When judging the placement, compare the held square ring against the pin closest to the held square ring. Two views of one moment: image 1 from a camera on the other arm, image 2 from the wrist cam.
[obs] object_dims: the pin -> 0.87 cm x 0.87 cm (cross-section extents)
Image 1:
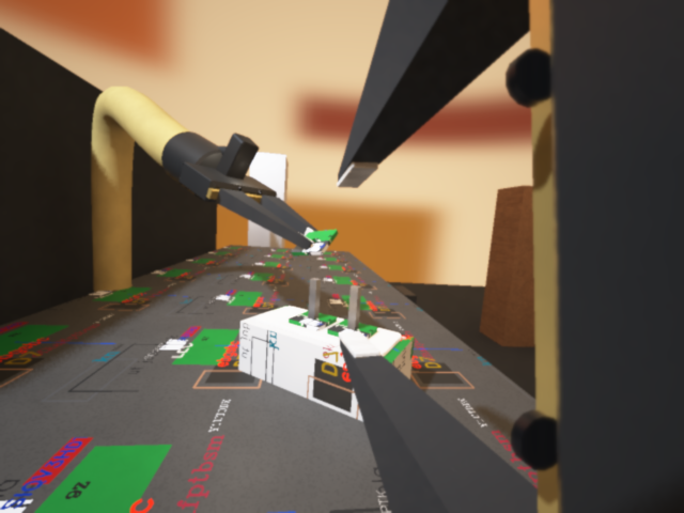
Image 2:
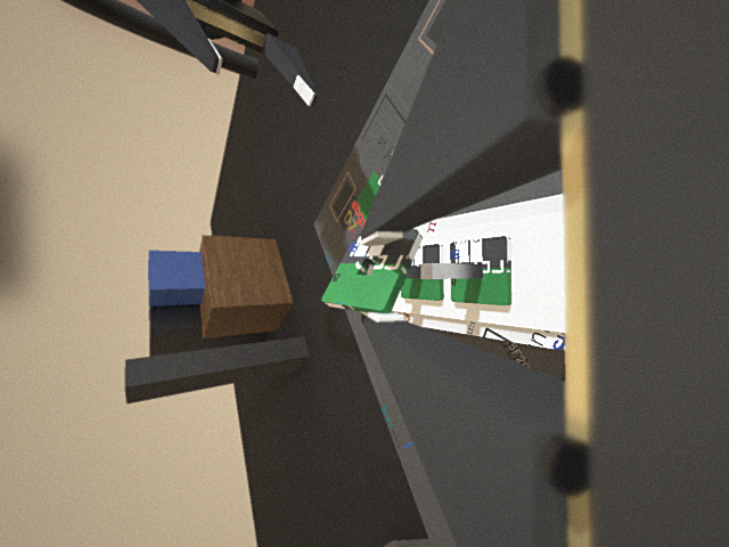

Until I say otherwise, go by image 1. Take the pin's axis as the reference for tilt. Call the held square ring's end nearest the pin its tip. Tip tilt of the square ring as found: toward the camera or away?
As found, the tip is tilted 24° away from the camera.
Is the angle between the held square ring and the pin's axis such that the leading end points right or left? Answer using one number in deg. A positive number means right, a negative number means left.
25
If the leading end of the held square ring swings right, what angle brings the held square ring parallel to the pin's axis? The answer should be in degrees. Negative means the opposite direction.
-25
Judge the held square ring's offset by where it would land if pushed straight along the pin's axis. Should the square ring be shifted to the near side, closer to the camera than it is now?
Yes
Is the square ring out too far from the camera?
Yes
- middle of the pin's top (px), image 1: [315, 279]
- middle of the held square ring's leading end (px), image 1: [315, 244]
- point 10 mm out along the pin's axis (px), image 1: [316, 270]
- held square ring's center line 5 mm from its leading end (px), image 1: [314, 240]
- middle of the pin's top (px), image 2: [426, 271]
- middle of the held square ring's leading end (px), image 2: [373, 272]
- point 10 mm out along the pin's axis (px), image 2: [413, 271]
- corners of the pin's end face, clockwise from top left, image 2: [420, 263], [432, 262], [432, 279], [420, 279]
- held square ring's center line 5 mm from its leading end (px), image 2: [367, 266]
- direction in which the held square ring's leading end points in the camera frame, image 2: [0.59, 0.54, 0.60]
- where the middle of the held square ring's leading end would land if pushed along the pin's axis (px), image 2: [430, 272]
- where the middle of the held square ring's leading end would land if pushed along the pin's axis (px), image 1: [313, 278]
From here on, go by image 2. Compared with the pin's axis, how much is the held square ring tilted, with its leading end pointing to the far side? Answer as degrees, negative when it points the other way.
10
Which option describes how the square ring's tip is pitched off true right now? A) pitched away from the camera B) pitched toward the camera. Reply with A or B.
A
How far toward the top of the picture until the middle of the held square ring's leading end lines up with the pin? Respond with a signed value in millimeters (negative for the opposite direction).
1
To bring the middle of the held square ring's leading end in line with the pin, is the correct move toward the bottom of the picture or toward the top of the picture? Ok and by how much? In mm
up, 1 mm
